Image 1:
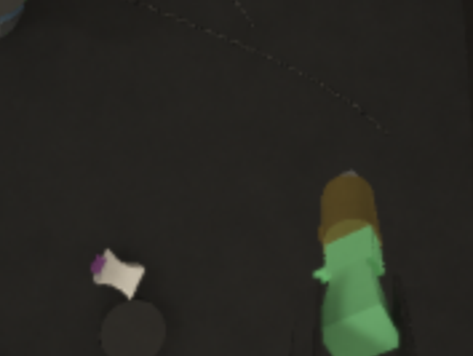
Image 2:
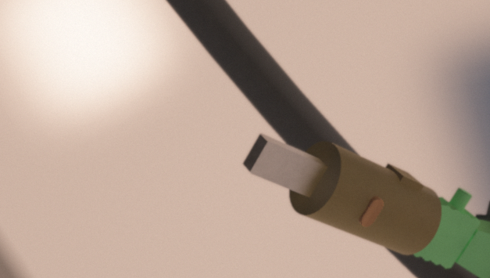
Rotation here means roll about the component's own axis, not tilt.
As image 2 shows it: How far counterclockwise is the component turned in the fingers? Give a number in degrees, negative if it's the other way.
-26
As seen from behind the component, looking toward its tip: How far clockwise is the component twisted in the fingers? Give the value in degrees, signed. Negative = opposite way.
-26
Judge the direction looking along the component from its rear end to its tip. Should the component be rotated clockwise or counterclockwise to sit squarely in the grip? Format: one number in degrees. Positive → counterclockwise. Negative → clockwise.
-26
